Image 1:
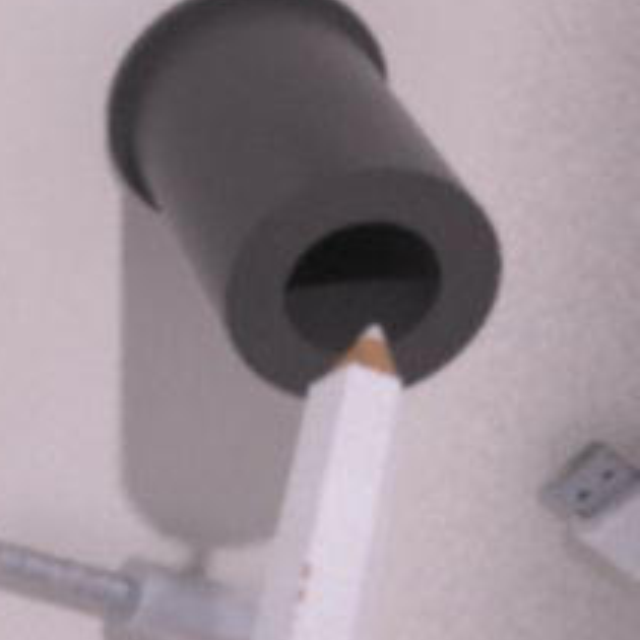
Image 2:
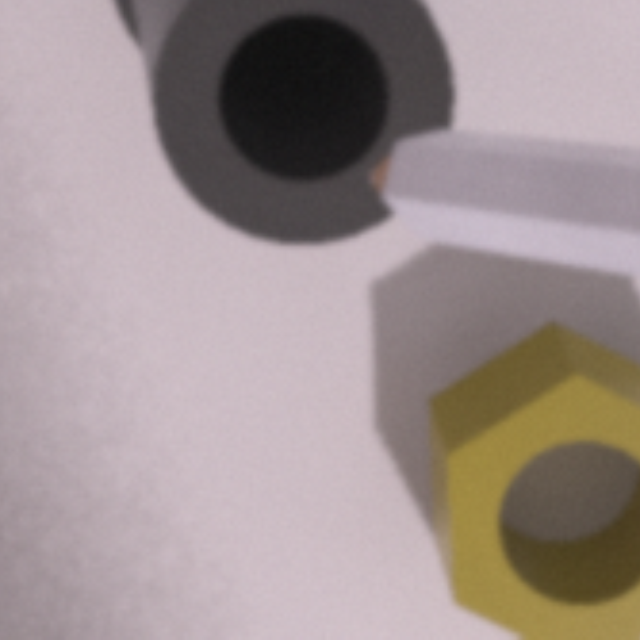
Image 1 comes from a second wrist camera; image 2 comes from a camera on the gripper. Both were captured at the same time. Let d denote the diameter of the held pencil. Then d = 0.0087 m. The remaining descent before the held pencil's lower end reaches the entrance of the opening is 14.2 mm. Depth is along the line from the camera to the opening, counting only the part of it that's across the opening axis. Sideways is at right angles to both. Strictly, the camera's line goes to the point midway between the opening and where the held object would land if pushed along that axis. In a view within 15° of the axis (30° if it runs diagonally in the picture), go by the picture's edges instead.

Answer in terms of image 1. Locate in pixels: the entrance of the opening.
(362, 288)
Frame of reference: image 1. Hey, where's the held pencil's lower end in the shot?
(374, 330)
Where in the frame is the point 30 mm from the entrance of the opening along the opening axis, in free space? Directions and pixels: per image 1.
(464, 448)
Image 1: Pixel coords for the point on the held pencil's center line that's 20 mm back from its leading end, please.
(346, 464)
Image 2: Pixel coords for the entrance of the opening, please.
(303, 97)
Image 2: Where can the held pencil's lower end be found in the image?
(375, 176)
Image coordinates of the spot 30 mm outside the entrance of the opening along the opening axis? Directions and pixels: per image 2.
(343, 224)
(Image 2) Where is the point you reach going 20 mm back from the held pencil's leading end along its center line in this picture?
(481, 190)
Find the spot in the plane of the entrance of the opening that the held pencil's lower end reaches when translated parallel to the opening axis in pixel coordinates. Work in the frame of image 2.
(354, 118)
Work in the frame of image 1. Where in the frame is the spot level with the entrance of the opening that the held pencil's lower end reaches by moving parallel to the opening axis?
(330, 259)
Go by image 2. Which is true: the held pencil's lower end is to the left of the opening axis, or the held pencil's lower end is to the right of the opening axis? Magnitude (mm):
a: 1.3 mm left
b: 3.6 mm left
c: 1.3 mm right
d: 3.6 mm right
d
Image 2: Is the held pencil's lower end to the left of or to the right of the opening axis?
right
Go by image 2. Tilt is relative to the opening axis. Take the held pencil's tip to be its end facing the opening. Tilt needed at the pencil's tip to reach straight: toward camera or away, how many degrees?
Toward, 10°
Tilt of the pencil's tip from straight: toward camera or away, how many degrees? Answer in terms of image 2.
Away, 10°
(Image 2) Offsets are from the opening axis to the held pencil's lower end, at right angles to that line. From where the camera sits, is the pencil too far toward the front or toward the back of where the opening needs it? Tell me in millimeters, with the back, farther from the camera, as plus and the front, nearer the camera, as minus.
+3.1 mm
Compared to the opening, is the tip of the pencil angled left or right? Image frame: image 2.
Left.
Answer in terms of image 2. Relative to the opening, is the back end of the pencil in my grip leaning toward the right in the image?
Yes
